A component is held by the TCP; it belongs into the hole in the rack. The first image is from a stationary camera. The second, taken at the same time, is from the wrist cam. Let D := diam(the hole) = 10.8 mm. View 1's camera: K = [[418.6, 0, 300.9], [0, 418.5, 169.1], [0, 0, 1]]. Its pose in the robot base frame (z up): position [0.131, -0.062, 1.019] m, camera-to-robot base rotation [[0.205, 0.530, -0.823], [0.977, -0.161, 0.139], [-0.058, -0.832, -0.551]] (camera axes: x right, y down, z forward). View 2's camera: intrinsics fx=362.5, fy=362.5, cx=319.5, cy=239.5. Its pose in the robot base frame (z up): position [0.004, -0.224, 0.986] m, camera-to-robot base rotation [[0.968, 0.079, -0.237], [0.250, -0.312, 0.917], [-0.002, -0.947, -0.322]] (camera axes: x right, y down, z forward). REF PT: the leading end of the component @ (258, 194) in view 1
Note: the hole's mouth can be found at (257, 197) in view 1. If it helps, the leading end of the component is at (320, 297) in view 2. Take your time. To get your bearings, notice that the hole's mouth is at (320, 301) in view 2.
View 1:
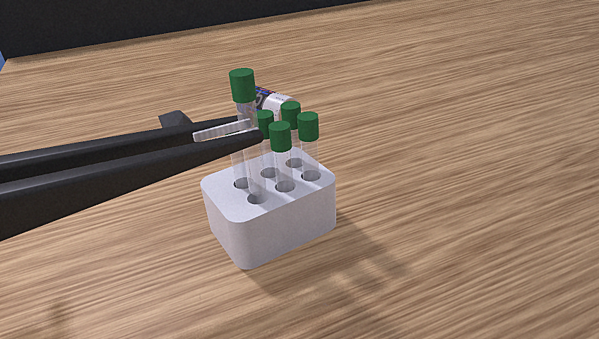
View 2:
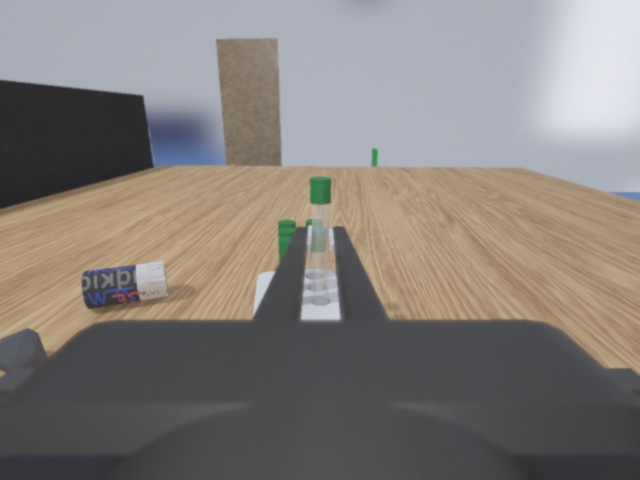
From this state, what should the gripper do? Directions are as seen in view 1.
It's lined up and straight, so slide it straight in.
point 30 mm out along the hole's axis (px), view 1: (250, 146)
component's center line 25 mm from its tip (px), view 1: (252, 151)
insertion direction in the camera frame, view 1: [0.06, 0.83, 0.55]
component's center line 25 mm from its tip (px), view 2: (320, 253)
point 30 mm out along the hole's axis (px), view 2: (320, 248)
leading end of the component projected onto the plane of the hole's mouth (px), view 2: (320, 300)
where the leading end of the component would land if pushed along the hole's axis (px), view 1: (259, 197)

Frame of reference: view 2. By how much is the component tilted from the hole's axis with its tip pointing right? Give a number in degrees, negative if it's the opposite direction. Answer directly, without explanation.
0
